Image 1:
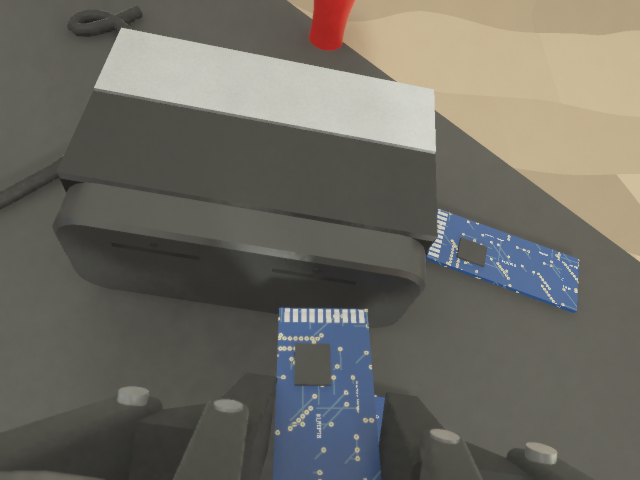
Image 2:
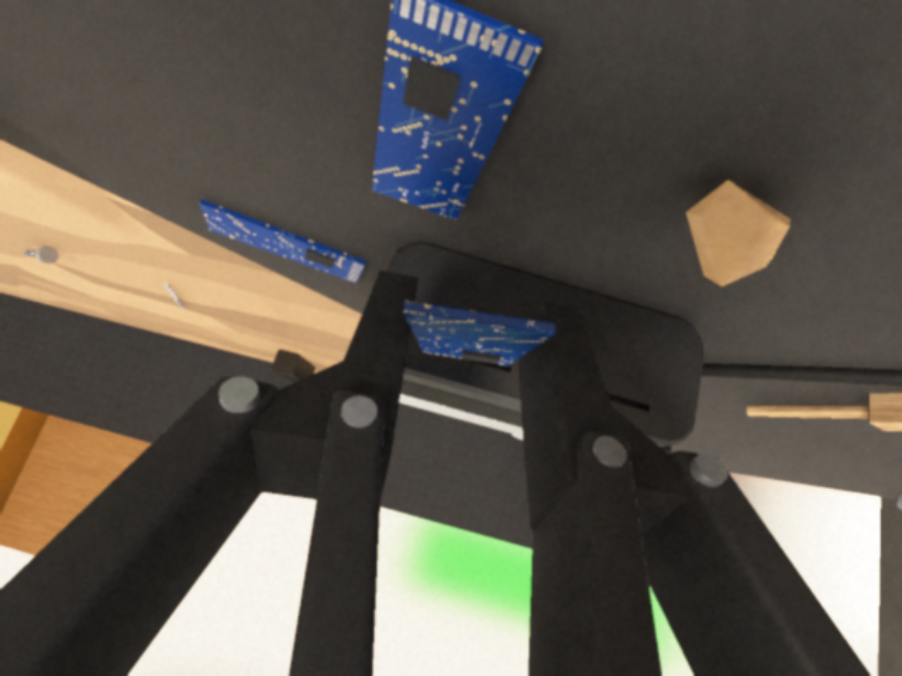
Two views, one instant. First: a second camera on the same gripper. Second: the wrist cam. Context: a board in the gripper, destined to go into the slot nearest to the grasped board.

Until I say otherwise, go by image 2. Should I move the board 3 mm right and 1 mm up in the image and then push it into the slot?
Not yet. Swing the board's back end 7 degrees right and 6 degrees up in the image, pivoting on its tip. Roll it 6 degrees clockwise, as seen from its back end. Then make that move, and push it straight in.
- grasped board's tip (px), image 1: (323, 309)
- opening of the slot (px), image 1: (314, 276)
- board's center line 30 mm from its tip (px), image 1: (326, 434)
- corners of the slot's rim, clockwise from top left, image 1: (272, 268), (356, 281), (354, 285), (271, 271)
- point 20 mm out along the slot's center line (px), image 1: (305, 351)
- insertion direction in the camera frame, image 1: [0.09, -0.85, 0.51]
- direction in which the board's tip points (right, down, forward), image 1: [-0.02, -0.79, 0.61]
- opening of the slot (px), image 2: (472, 358)
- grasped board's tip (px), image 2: (466, 356)
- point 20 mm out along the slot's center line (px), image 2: (487, 341)
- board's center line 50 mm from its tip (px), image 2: (477, 322)
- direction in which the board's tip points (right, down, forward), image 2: [0.00, 0.14, 0.99]
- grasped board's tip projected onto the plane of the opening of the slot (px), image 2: (460, 363)
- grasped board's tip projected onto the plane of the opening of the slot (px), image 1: (326, 274)
